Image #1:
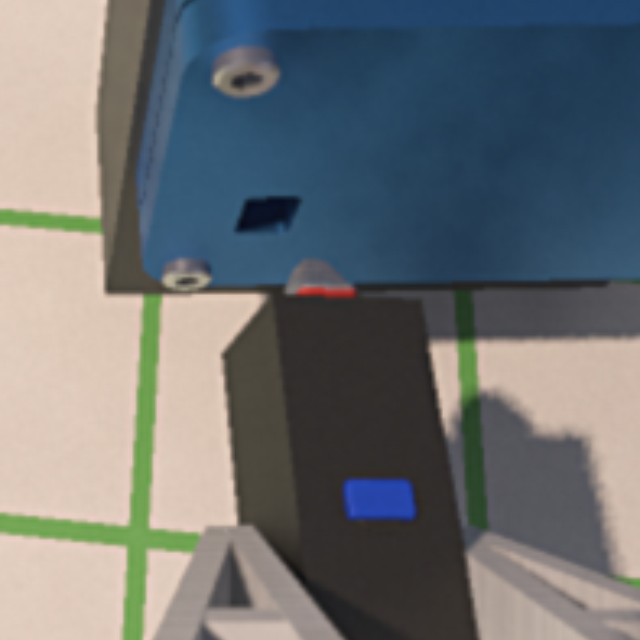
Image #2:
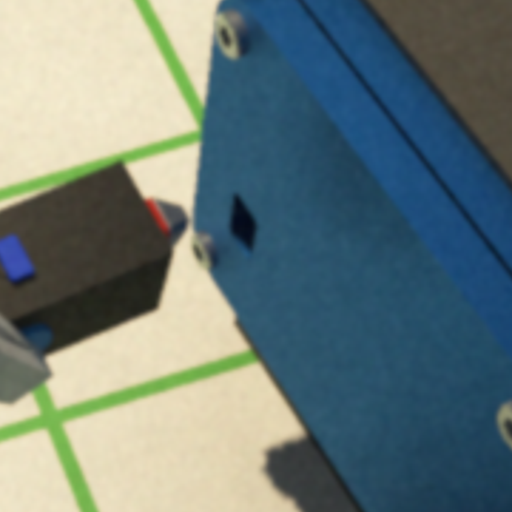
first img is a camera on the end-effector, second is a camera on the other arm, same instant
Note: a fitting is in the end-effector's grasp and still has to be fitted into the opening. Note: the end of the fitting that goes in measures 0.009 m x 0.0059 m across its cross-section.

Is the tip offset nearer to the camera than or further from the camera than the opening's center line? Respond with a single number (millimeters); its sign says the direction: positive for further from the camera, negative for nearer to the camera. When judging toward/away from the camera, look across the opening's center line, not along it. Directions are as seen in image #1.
-9.3

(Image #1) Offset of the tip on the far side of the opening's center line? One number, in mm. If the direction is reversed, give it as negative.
-9.3

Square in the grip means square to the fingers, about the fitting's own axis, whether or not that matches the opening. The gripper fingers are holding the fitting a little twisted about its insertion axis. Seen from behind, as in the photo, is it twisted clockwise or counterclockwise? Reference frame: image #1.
Clockwise

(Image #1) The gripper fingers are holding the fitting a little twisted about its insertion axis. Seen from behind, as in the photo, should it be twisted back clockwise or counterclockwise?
Counterclockwise

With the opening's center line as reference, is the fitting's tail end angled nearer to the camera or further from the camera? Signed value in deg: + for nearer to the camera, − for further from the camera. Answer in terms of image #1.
0.1

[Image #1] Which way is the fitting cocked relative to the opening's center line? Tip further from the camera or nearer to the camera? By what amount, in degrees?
0.1 degrees further

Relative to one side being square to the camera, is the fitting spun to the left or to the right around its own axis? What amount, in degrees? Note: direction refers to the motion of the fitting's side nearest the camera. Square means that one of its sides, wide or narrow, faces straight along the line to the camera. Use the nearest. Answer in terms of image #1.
22.7 degrees right

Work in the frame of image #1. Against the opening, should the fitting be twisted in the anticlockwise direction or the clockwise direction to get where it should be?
anticlockwise
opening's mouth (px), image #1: (267, 215)
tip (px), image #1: (308, 267)
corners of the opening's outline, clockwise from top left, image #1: (245, 197), (304, 196), (287, 233), (232, 234)
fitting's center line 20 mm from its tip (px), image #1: (334, 466)
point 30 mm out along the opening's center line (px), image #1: (299, 486)
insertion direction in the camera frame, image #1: [-0.02, -0.89, 0.46]
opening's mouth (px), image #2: (242, 226)
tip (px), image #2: (184, 218)
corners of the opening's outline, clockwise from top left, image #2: (234, 189), (257, 222), (250, 263), (228, 230)
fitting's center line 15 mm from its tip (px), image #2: (81, 261)
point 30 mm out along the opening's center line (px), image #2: (47, 309)
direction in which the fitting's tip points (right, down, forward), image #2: [0.91, -0.39, 0.14]
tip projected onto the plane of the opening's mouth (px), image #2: (255, 188)
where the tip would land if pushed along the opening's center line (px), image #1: (296, 173)
